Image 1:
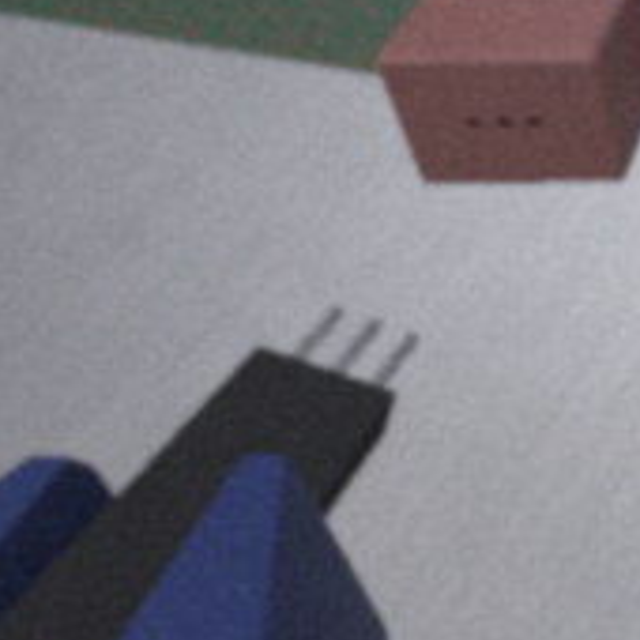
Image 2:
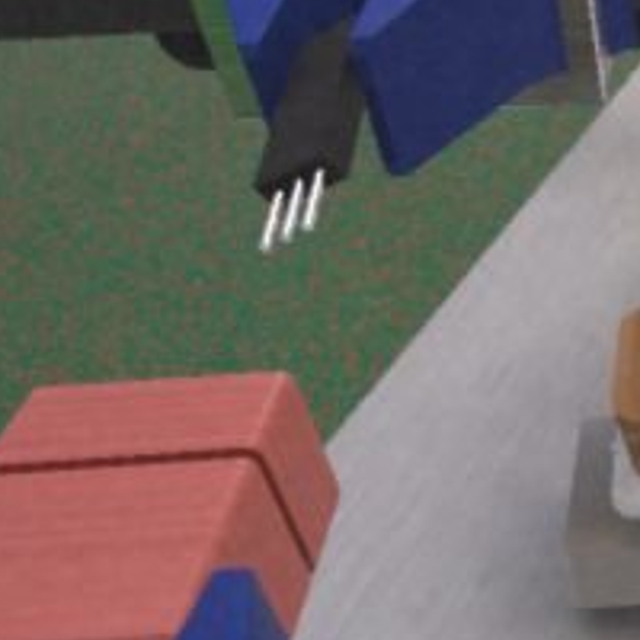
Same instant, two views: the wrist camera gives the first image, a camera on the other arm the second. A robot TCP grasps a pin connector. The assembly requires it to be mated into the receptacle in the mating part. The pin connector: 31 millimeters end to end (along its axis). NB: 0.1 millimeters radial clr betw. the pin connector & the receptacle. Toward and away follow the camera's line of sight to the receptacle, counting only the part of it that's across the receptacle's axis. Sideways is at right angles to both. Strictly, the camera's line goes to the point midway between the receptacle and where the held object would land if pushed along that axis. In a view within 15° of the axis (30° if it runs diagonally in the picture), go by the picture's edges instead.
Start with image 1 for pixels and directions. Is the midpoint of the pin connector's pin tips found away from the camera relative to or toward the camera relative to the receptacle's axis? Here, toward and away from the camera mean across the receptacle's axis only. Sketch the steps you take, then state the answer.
Image 1: tip at [375, 325], receptacle at [504, 124]
Image 2: tip at [285, 237], receptacle at [196, 443]
Let g be the gap along the axis, d the offset away from image 1's camera, and s the offset to the right in image 1
s ≈ -1.1 mm
In image 1 it looks 16.0 mm out along the axis: 0.66 g + 0.75 d + 0.01 s = 16.0
In image 2 it looks 20.1 mm out along the axis: 0.74 g - 0.2 d - 0.64 s = 20.1
Solving: g = 25.8 mm, d = -1.4 mm
Answer: toward
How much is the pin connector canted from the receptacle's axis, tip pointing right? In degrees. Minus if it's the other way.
+6
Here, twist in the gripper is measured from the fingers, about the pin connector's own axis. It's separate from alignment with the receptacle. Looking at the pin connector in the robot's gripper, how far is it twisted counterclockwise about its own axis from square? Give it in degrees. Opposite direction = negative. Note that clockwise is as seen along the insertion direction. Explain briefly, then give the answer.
Across its tip, its midline runs from [330, 309] to [419, 340]
Square in the fingers, that would run from [331, 326] to [419, 324]
So it's rolled about 25° clockwise
Answer: -25
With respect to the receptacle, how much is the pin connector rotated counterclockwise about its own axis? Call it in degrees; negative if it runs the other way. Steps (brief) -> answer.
Across its tip, its midline runs from [330, 309] to [419, 340]
Matched to the receptacle, that would run from [331, 326] to [419, 324]
So it's rolled about 25° clockwise
Answer: -25
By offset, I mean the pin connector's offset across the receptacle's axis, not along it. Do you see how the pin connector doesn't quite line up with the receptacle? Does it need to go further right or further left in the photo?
It needs to go further right.
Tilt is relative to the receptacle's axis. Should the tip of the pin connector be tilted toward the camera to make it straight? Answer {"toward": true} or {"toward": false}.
{"toward": true}
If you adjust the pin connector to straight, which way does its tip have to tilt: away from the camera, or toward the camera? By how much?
Toward the camera, 10 degrees
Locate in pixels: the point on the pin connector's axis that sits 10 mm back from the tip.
[303, 413]
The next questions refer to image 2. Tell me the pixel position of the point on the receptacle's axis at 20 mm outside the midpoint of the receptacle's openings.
[272, 288]
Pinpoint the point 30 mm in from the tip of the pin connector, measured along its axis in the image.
[337, 44]
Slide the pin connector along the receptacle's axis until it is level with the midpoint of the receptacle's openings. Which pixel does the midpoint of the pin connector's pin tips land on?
[188, 426]
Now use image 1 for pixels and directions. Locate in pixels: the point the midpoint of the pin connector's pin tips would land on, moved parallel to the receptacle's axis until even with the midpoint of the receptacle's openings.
[497, 108]
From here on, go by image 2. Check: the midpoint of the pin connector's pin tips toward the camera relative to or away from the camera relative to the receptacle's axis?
toward
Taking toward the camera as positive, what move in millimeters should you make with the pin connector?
-1.4 mm
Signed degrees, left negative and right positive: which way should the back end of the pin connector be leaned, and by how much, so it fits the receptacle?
+8°
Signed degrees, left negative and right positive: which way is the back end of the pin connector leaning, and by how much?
-8°
